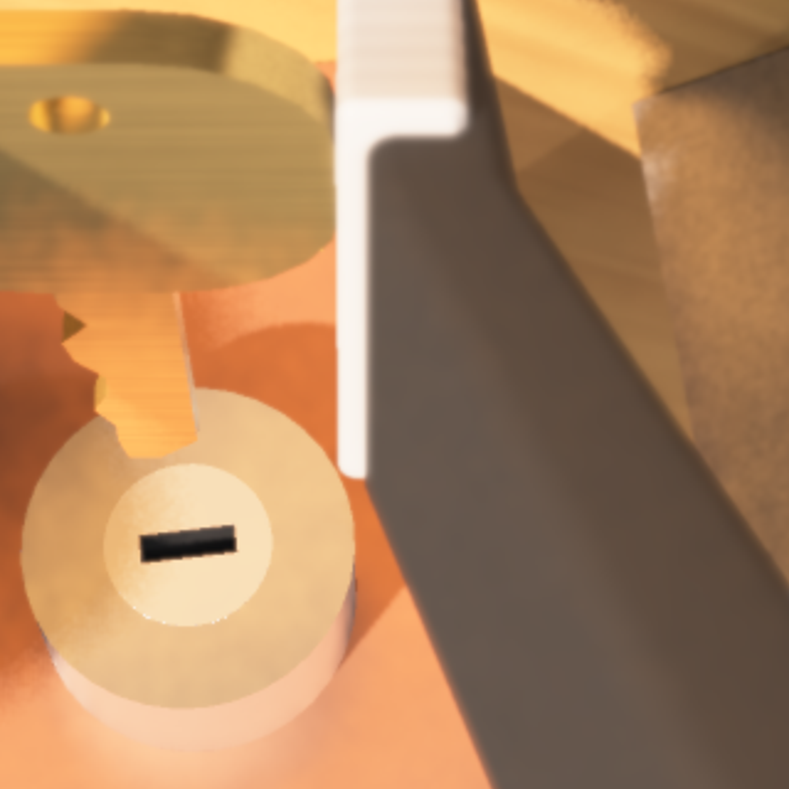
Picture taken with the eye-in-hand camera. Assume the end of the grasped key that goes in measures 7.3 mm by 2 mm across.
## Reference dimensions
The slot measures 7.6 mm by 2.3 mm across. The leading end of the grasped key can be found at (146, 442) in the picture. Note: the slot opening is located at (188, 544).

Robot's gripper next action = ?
Roll the grasped key 7° counterclockwise, as seen from its back end. Move the grasped key 1 mm right and 4 mm to the far side. Then push it straight in.
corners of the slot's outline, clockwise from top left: (138, 535), (234, 524), (237, 552), (141, 564)
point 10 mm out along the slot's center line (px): (179, 503)
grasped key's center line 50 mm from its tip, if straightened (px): (68, 99)
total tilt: 1°
